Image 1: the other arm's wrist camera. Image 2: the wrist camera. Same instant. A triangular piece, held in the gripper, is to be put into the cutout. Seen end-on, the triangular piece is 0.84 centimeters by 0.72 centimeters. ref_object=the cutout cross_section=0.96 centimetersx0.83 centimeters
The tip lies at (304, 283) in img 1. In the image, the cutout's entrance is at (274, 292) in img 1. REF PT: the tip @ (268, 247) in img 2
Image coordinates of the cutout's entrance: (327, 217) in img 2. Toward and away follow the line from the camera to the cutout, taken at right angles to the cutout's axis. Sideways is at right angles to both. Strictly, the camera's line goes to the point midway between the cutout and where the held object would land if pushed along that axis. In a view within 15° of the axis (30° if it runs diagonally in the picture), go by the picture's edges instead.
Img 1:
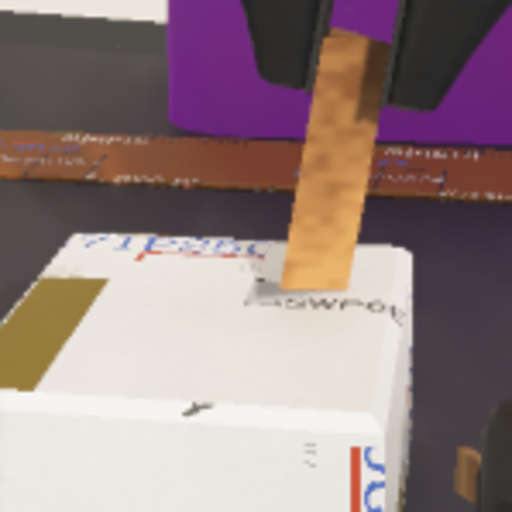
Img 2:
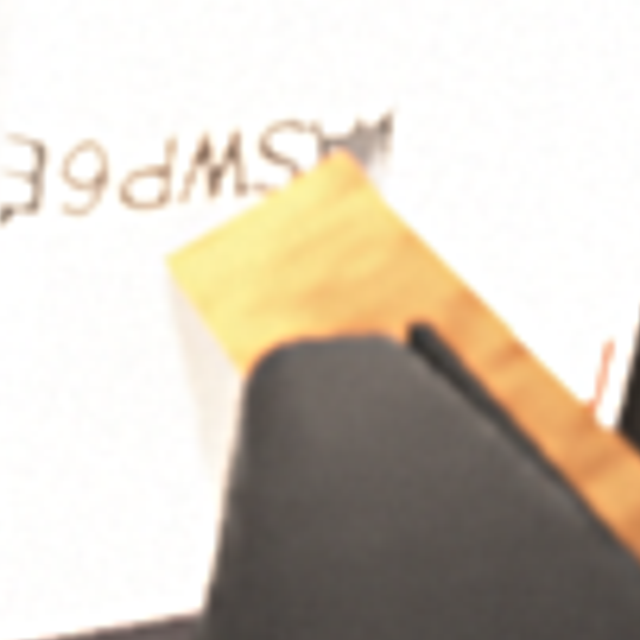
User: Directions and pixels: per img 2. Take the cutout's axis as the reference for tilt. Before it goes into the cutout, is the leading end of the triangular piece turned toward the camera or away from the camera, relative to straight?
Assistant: away

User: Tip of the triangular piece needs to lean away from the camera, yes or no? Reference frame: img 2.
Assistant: No

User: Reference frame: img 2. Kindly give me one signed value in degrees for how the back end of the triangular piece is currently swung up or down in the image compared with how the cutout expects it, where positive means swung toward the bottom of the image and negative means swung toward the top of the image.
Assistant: +7.0°

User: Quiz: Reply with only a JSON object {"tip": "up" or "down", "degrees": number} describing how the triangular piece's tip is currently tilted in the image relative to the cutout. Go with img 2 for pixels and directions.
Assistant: {"tip": "up", "degrees": 7.0}

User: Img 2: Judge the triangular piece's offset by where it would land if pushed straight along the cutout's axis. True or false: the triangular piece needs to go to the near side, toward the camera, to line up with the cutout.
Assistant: False

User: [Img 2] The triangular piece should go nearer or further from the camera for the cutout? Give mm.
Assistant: Further, 2.5 mm.

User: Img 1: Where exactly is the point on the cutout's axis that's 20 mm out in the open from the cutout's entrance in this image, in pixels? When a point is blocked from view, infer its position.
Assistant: (272, 118)

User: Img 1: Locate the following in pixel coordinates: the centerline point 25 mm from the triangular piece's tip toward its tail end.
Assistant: (342, 67)

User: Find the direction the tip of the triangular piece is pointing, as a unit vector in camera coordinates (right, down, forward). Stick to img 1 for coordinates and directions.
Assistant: [-0.15, 0.97, 0.18]

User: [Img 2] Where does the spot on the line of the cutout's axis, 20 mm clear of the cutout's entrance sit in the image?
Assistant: (623, 424)

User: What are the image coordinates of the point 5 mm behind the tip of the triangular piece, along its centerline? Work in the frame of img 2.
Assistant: (312, 301)

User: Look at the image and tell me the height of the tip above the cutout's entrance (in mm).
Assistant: 1.0 mm

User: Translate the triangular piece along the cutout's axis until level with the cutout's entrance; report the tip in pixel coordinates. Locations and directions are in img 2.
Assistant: (256, 237)

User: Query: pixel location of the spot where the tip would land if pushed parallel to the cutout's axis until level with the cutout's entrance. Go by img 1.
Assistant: (304, 292)
